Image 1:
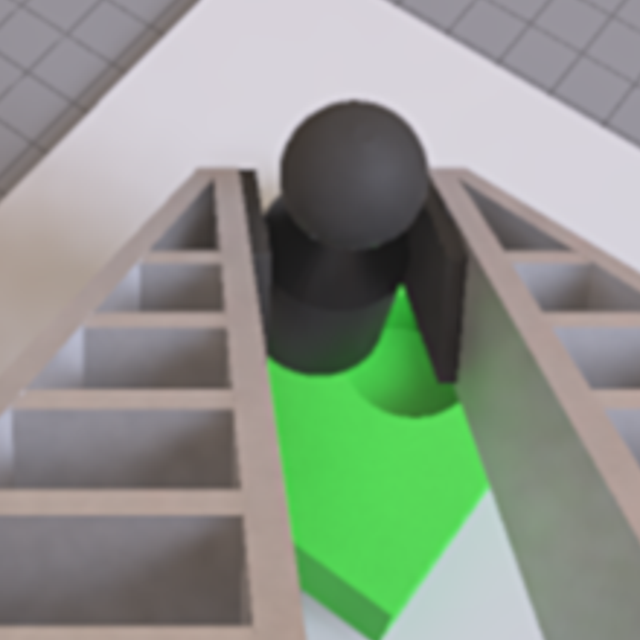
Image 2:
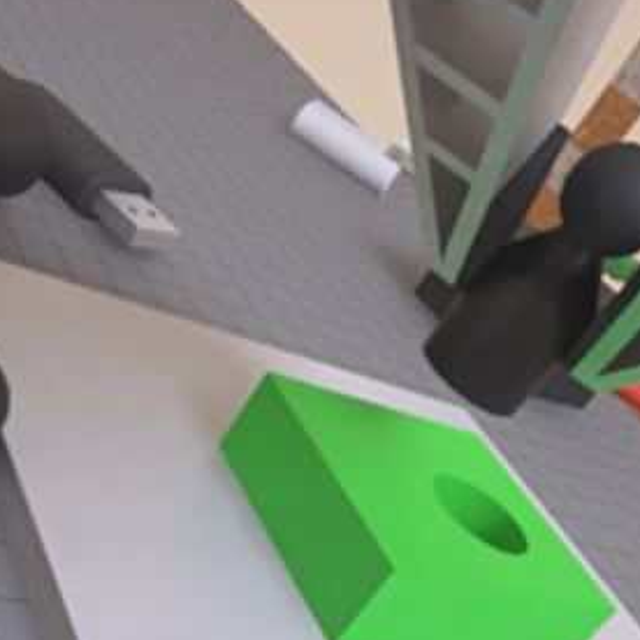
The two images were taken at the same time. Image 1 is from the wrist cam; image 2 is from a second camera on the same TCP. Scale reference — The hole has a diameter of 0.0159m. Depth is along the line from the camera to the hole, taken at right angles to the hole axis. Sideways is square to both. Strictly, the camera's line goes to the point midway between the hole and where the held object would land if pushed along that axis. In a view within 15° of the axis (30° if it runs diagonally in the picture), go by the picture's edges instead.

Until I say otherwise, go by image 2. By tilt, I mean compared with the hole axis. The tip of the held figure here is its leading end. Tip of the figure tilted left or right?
Left
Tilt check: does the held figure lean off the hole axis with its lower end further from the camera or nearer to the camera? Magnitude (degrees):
0°
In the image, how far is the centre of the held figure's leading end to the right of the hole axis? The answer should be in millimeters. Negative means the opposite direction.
-12.4
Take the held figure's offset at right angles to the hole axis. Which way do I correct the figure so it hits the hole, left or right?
right
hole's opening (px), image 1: (409, 355)
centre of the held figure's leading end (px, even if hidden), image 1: (314, 314)
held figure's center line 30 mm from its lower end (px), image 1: (355, 166)
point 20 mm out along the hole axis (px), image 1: (436, 274)
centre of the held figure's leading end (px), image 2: (466, 380)
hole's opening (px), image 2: (480, 513)
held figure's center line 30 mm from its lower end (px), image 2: (625, 190)
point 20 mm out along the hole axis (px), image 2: (574, 400)
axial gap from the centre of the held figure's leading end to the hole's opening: 14.0 mm
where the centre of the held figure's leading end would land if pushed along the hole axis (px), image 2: (405, 460)
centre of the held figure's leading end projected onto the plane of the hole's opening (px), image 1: (304, 368)
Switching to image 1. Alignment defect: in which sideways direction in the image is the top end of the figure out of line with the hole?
Right
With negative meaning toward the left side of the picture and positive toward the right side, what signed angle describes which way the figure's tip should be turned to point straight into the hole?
+2°
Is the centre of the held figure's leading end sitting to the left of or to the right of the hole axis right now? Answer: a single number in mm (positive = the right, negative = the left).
-11.4
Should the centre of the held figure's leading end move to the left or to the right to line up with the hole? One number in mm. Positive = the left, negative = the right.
-11.4
